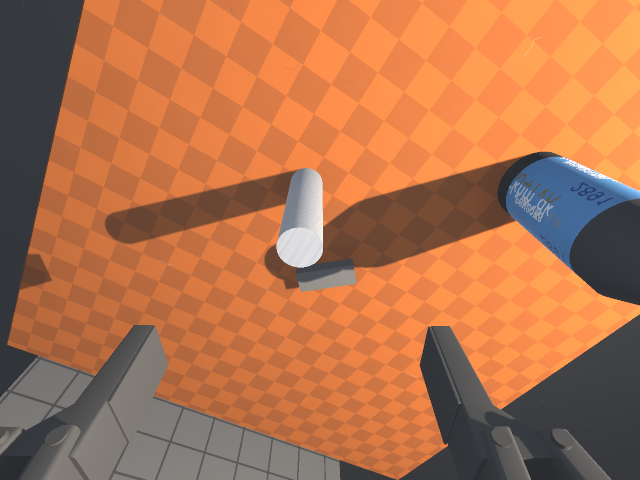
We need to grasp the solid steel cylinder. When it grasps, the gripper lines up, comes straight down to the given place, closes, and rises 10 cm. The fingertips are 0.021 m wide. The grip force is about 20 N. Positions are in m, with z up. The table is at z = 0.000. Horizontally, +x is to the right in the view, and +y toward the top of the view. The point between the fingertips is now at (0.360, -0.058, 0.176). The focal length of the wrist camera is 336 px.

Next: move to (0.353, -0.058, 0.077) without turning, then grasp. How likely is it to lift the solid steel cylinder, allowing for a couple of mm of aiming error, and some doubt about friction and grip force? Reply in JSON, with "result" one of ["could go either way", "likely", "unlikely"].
{"result": "likely"}

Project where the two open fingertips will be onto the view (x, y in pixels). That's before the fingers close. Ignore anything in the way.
(214, 223) and (369, 224)

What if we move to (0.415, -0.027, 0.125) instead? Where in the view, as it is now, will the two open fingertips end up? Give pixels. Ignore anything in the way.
(312, 211) and (524, 211)

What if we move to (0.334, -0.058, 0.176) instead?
(90, 345) and (351, 346)
